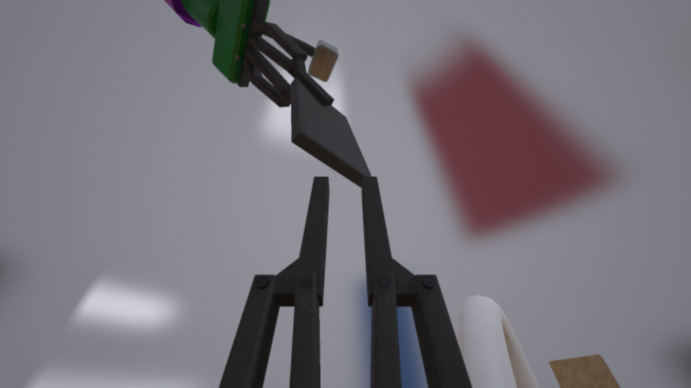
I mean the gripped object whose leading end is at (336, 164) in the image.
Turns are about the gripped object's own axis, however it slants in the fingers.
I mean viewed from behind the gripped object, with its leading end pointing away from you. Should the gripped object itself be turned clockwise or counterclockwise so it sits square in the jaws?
Clockwise

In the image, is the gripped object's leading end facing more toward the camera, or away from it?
Toward
